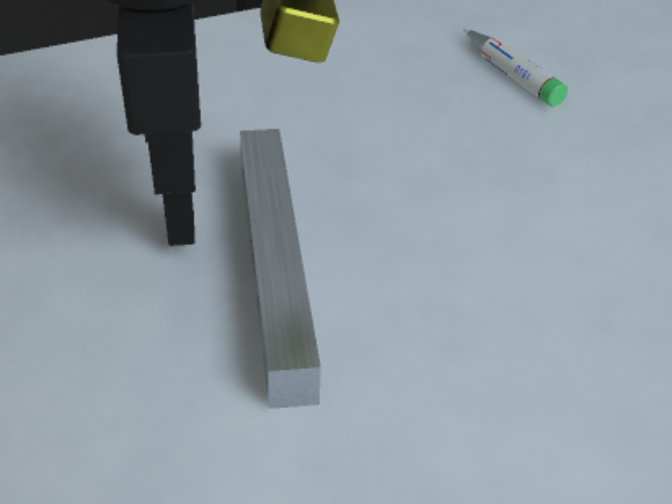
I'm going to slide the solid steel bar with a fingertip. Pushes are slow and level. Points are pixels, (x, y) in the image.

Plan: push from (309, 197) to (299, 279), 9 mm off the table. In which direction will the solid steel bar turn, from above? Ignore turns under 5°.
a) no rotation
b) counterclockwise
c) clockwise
a
